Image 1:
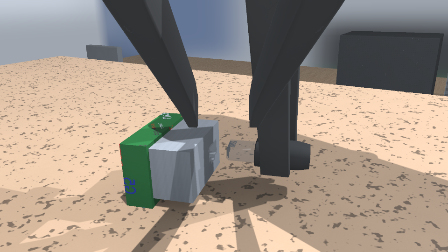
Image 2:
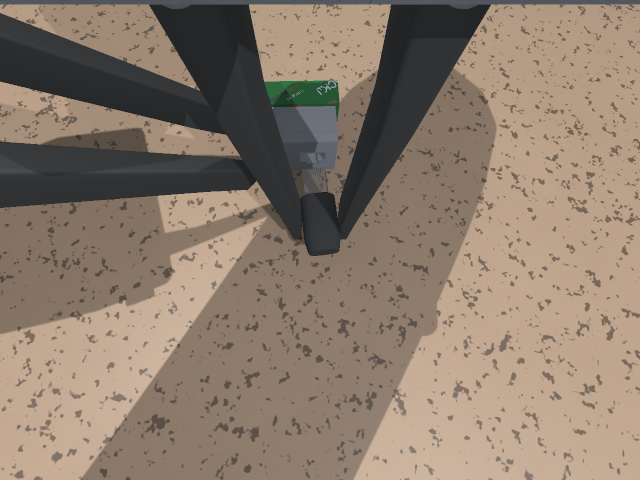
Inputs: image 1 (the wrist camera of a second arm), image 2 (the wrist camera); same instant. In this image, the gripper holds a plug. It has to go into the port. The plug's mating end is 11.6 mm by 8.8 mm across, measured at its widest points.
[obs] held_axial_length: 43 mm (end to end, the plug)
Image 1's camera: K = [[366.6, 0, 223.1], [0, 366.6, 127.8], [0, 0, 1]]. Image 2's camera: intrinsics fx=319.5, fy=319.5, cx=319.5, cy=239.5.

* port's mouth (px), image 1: x=212, y=150
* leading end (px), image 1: x=228, y=149
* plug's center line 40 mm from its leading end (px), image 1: x=302, y=156
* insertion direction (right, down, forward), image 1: [-0.96, -0.07, 0.26]
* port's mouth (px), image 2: x=312, y=156
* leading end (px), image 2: x=313, y=170
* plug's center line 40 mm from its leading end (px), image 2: x=323, y=245
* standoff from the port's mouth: 9.0 mm
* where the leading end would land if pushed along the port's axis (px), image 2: x=312, y=155
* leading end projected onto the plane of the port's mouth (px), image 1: x=212, y=147
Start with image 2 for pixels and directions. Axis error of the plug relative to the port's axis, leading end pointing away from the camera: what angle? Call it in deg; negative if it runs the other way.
-2.2
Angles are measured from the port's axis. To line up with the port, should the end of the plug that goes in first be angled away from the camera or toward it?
away
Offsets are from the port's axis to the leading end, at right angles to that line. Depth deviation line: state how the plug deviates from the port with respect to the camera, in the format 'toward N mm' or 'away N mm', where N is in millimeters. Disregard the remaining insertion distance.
toward 1.5 mm
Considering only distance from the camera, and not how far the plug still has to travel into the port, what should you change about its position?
Move it farther from the camera
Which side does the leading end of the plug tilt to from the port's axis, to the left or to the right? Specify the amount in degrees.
left, 3.8 deg
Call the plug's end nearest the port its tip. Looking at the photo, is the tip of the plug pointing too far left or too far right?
It's pointing too far left.
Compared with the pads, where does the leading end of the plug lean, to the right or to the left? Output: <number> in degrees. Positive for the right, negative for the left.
-7.0
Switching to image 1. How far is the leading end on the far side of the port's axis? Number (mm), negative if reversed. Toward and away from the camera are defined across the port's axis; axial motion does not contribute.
-0.6
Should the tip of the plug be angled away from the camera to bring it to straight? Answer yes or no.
yes
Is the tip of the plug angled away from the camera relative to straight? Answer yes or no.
no
